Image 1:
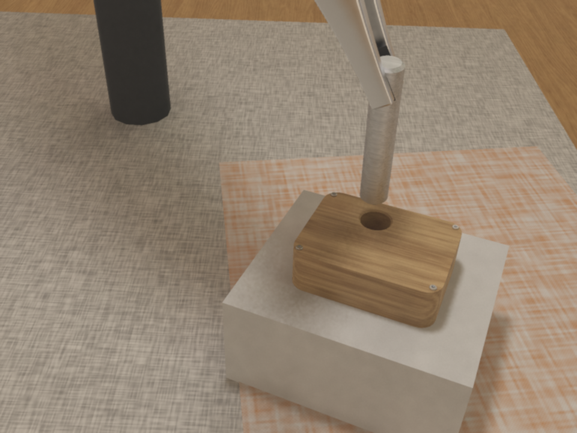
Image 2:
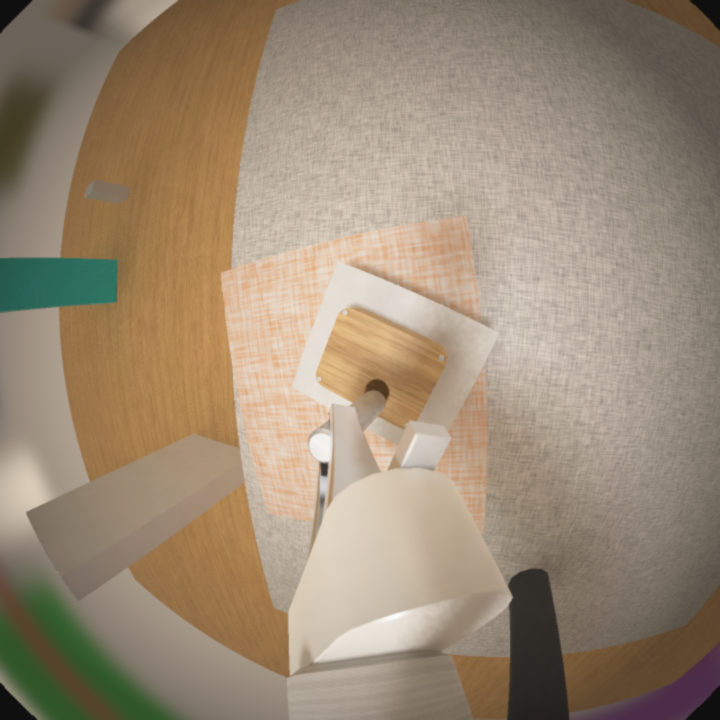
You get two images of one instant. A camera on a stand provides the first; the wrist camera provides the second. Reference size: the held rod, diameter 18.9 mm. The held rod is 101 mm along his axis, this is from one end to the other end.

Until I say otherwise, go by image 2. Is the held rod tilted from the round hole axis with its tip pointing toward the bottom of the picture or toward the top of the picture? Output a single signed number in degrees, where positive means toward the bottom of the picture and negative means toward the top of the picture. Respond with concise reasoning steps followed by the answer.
Tip at (374, 401)
50 mm back along its center line: (355, 419)
If it were straight, that would be at (353, 423)
The difference has a component of 4.5 px toward the top of the picture
At about 1.44 px/mm, that's 4.5 / 1.44 = 3.1 mm
Its rear end leans asin(3.1 / 50) = 4° that way, so its tip points toward the bottom of the picture
=> 4

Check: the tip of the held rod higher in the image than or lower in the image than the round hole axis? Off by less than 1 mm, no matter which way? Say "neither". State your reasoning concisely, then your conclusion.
Tip at (374, 401), round hole at (376, 391)
Gap along the axis ≈ 16.1 mm
Pushed straight in, it lands at (379, 396)
Its miss has a component of 4.2 px toward the bottom of the picture
Scale that way ≈ 1.14 px/mm
Offset = 4.2 / 1.14 = 3.7 mm
=> lower
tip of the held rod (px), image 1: (373, 197)
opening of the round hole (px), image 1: (375, 219)
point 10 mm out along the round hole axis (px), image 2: (373, 394)
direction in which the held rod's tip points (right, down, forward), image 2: [0.29, -0.09, 0.95]
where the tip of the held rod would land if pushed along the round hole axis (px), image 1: (371, 216)

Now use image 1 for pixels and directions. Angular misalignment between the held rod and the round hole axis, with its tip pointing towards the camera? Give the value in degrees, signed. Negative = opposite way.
-4

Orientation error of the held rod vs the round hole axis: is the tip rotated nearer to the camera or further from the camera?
further

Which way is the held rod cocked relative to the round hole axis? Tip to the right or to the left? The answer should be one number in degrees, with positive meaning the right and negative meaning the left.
1
